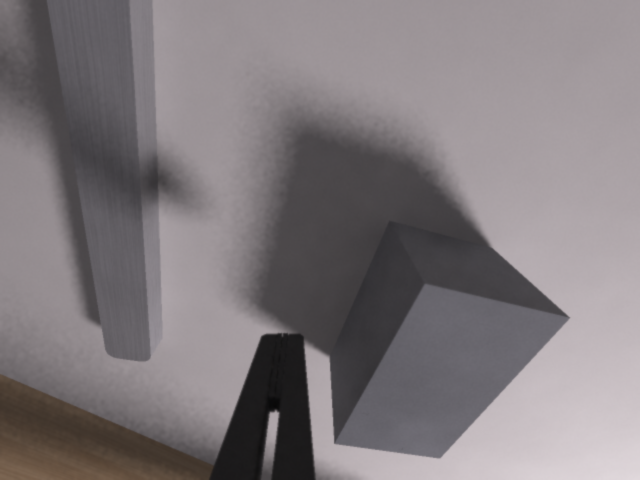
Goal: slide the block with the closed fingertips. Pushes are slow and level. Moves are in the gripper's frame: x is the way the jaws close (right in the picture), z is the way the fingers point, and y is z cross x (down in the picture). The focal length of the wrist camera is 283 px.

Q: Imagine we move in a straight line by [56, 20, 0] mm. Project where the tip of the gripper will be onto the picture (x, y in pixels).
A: [428, 375]

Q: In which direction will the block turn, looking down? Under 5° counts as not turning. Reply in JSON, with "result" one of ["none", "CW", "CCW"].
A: {"result": "none"}

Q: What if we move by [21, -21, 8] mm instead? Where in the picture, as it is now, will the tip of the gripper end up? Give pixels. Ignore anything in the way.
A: [342, 278]

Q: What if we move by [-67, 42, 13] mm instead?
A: [145, 382]

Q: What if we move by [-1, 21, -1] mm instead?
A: [284, 380]

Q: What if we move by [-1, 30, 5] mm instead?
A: [285, 379]

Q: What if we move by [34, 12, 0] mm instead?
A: [375, 361]

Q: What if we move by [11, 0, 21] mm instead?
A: [314, 300]
